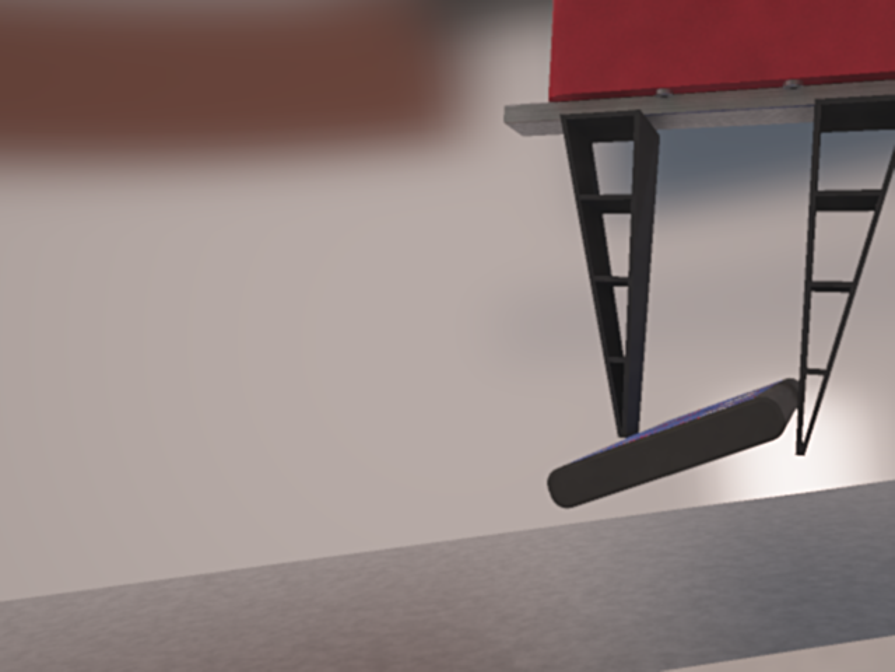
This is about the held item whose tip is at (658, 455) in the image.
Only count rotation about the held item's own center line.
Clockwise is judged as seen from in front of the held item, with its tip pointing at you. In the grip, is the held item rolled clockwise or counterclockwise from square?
Counterclockwise
